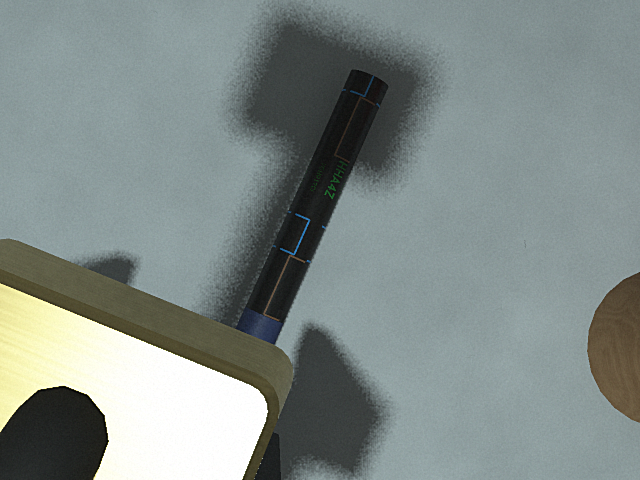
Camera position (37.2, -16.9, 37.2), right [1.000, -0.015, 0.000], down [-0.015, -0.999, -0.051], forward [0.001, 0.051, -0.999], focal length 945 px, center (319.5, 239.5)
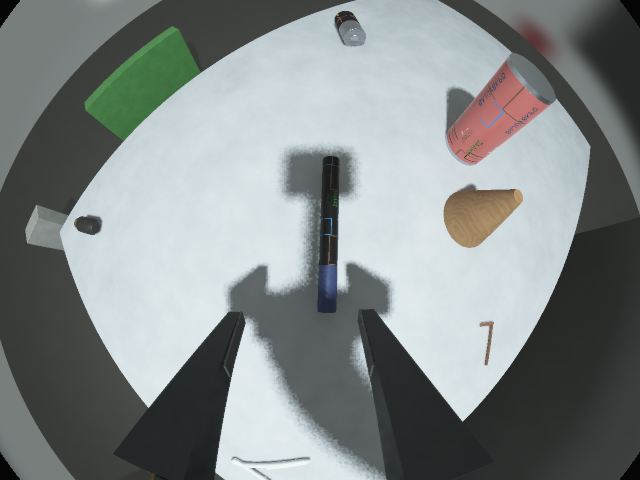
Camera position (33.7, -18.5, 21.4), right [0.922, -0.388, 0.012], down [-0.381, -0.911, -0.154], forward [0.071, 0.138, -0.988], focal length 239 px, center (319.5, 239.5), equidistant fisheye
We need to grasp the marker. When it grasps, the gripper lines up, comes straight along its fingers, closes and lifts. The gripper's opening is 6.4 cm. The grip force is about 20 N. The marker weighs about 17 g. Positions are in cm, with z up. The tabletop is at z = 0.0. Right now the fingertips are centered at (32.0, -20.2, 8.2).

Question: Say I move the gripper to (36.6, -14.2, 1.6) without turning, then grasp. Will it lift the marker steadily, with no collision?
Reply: No.
